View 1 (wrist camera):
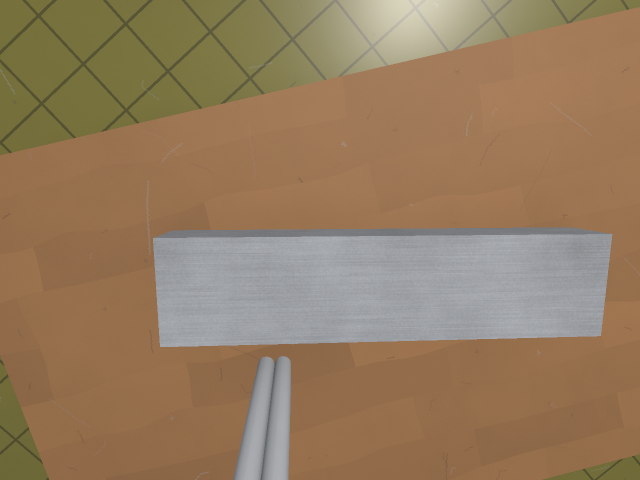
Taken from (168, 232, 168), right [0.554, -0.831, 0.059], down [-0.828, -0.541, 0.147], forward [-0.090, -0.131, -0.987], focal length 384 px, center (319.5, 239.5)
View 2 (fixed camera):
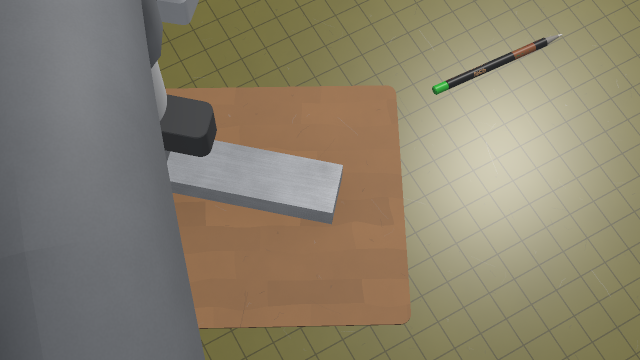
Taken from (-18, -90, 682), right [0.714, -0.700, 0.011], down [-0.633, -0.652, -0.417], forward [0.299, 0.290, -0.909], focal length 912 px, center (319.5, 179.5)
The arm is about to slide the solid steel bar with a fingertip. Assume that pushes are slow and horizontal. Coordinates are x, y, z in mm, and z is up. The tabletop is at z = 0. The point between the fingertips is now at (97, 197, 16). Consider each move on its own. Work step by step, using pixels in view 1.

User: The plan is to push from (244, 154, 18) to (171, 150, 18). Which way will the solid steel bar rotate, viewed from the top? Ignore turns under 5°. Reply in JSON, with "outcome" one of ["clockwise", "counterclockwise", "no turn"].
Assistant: Center of mass: (382, 282)
Path: (568, 134) to (467, 288)
Looking along the push, its line passes 30 mm left of the center of mass.
Pushing on the left turns it clockwise.
Answer: {"outcome": "clockwise"}

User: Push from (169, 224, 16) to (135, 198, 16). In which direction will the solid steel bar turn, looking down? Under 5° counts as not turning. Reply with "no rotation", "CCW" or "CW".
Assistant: Center of mass: (382, 282)
Path: (317, 193) to (322, 299)
Looking along the push, its line passes 26 mm right of the center of mass.
Pushing on the right turns it counterclockwise.
Answer: CCW

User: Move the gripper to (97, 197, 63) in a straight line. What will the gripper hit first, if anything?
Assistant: Path of the gripper's tip: (274, 373) to (265, 450)
Height above the table: 16 mm to 63 mm
Nothing is in the way.
Answer: Nothing
